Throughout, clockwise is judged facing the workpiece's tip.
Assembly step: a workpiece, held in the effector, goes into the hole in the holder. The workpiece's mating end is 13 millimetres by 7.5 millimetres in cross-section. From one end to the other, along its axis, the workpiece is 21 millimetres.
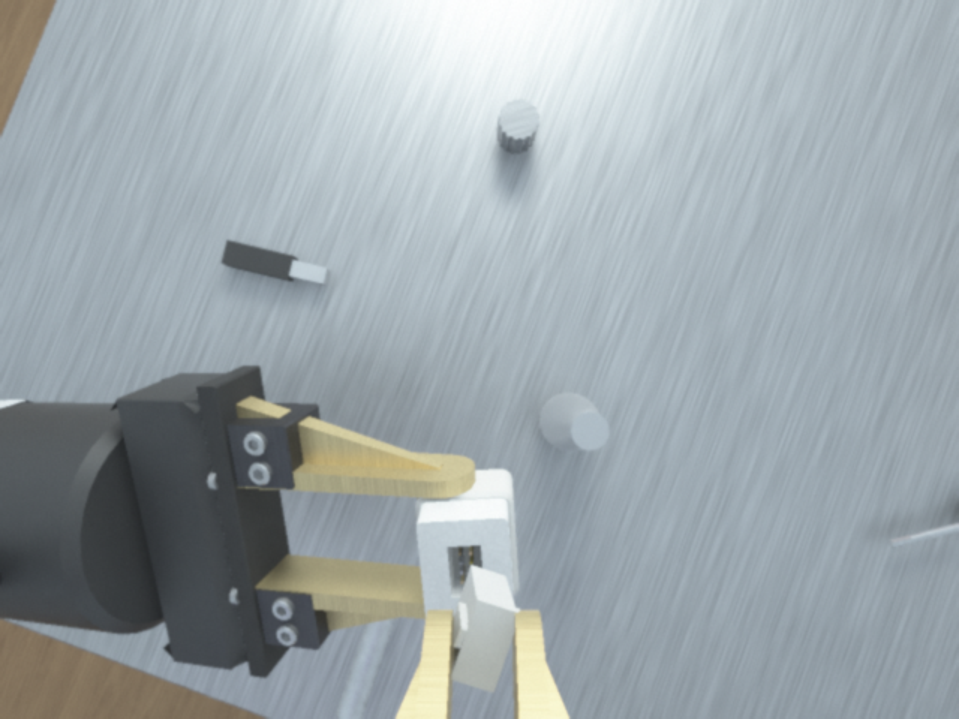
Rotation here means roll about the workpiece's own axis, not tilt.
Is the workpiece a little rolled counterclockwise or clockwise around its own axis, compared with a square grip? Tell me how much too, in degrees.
counterclockwise, 19°
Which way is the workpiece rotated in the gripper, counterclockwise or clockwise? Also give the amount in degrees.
counterclockwise, 19°
